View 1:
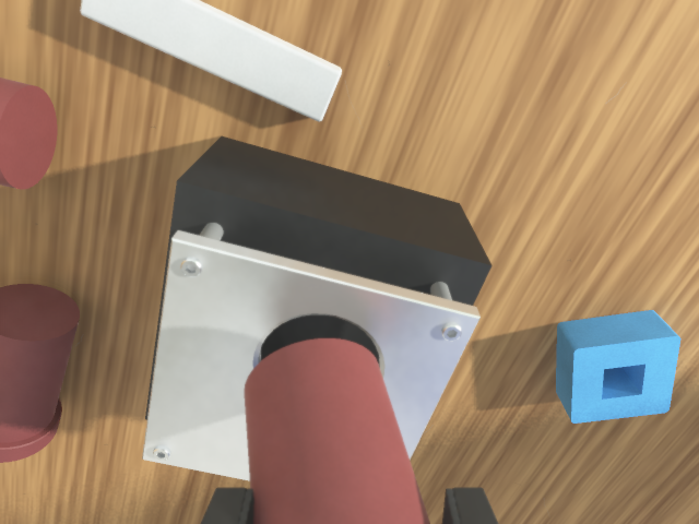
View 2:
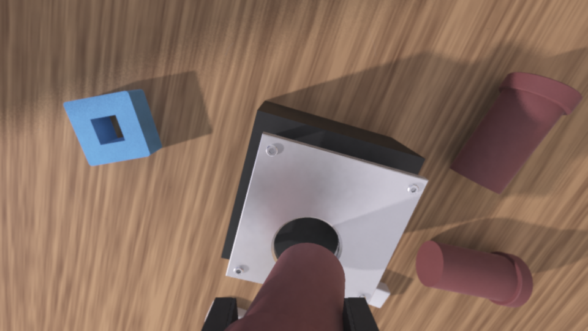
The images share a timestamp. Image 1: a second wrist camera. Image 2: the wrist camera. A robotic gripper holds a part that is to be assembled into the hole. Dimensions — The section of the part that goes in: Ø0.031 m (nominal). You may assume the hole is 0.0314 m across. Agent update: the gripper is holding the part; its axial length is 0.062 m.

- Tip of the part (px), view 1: [313, 384]
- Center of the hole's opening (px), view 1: [318, 368]
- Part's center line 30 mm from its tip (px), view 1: [339, 518]
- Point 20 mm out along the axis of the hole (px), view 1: [313, 427]
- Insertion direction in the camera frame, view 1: [0.01, -0.46, 0.89]
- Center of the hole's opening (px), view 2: [306, 248]
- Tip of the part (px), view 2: [309, 277]
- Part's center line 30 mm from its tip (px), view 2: [295, 321]
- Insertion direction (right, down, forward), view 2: [-0.01, -0.33, 0.94]
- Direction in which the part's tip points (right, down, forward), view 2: [0.21, -0.12, 0.97]
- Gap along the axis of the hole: 1.28 cm
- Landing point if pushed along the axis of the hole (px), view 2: [307, 258]
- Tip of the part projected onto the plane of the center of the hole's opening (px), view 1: [317, 349]
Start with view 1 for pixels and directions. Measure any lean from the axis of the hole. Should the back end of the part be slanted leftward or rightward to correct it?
It should be slanted leftward.
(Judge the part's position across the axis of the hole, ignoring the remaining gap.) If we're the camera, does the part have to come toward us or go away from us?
away from us
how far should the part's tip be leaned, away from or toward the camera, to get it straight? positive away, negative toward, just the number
+11°
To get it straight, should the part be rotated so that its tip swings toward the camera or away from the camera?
Away from the camera
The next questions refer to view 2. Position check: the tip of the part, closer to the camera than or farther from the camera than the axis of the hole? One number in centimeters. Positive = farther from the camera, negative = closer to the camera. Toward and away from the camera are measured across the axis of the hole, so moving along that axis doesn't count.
0.59
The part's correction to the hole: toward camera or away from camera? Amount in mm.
Toward camera, 5.9 mm.
